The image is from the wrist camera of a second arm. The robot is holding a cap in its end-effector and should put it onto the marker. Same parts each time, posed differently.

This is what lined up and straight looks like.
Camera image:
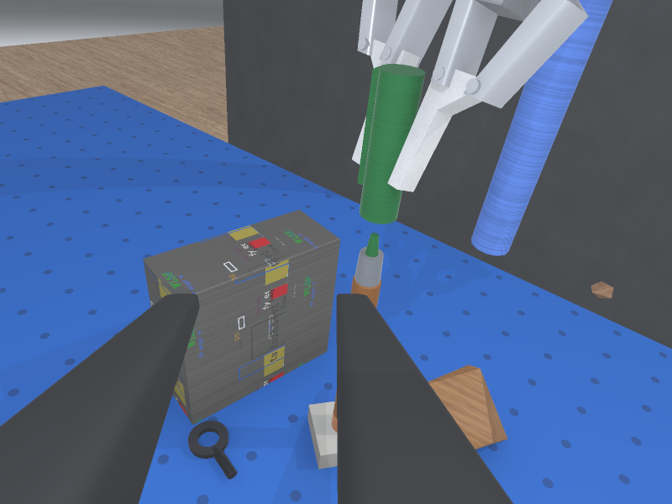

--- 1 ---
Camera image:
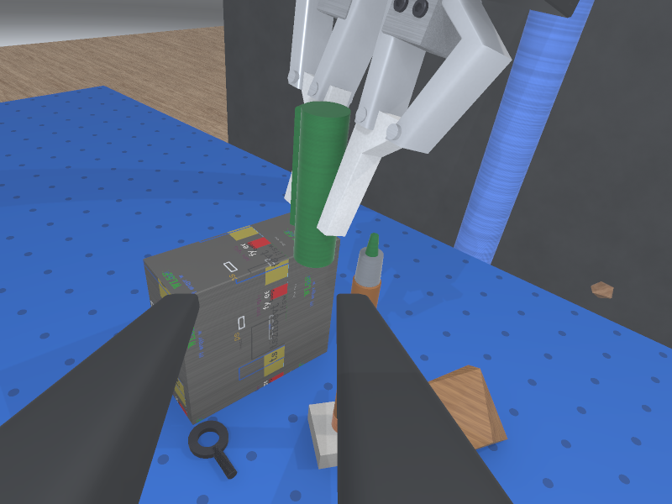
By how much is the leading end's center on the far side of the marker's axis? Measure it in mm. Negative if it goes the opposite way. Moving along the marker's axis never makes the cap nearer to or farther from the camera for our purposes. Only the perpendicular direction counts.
-22.3
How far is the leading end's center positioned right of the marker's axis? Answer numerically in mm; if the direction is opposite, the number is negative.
-23.6
